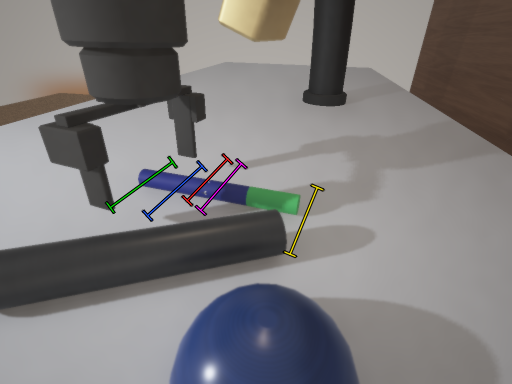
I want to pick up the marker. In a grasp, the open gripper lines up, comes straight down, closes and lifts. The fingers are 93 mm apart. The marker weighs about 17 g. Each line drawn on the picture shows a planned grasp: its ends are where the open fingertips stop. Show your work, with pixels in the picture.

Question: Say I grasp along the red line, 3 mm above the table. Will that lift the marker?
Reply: Open fingertips: [187, 200] and [227, 159]
Way in: clear.
The fingers overlap it by 13 mm from their tips.
Width at the pads: 22 mm
Once gripped, the pads press on it head-on.
Weight: about 17 g
Center of mass: [215, 190], 19 mm horizontally from the middle of where it's gripped
The pads can hold that.
Answer: Yes.
